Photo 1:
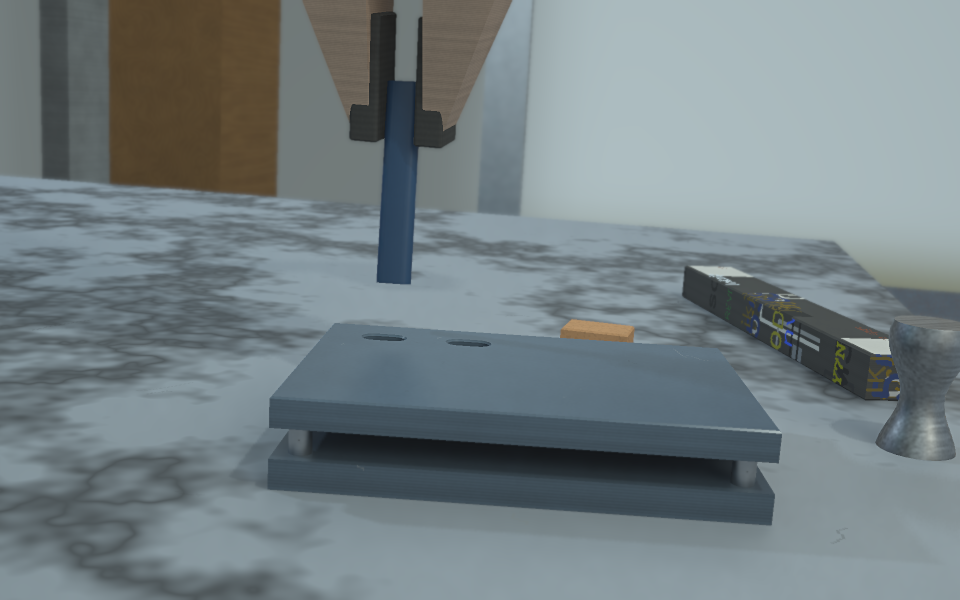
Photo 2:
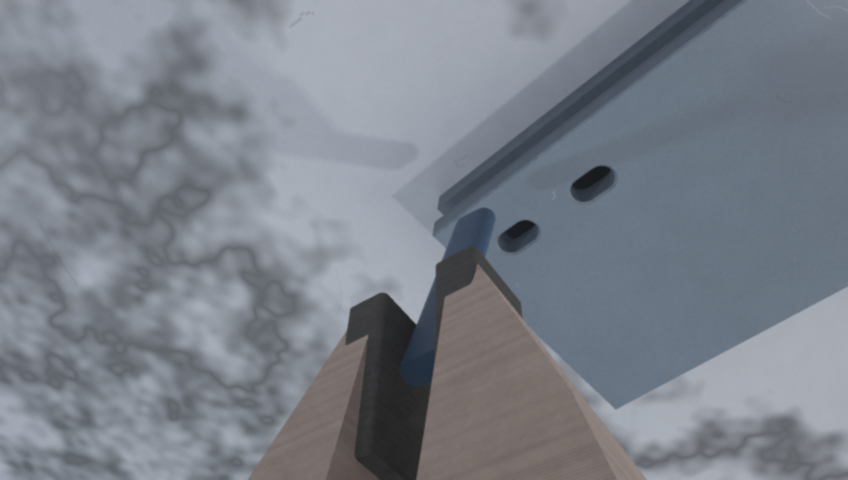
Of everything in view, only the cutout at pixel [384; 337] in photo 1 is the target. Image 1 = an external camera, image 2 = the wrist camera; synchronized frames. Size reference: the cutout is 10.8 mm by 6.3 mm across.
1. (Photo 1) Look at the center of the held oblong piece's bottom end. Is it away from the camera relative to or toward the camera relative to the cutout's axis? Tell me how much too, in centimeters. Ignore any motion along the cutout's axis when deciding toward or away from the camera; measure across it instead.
Away, 1.43 cm

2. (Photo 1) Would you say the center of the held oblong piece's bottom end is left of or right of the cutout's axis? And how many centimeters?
Right, 0.18 cm

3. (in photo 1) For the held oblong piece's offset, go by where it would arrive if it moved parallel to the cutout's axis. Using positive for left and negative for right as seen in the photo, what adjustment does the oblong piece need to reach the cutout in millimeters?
+1.8 mm

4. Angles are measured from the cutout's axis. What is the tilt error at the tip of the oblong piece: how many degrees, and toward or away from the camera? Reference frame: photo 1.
8° toward the camera

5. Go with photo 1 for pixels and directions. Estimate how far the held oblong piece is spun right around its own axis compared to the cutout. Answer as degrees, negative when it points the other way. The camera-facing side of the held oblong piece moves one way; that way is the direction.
-10

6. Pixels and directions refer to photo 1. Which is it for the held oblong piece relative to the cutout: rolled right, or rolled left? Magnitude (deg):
Left, 10 deg

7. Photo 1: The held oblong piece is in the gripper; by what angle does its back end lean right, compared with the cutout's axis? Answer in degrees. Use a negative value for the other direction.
1
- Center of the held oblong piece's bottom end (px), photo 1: [393, 283]
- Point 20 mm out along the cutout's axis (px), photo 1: [387, 260]
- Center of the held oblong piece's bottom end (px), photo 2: [475, 222]
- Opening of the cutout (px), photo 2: [518, 237]
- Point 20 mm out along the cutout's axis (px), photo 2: [518, 287]
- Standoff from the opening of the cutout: 1.16 cm
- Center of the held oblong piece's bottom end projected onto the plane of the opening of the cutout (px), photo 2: [477, 196]
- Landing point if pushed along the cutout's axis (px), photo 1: [391, 325]
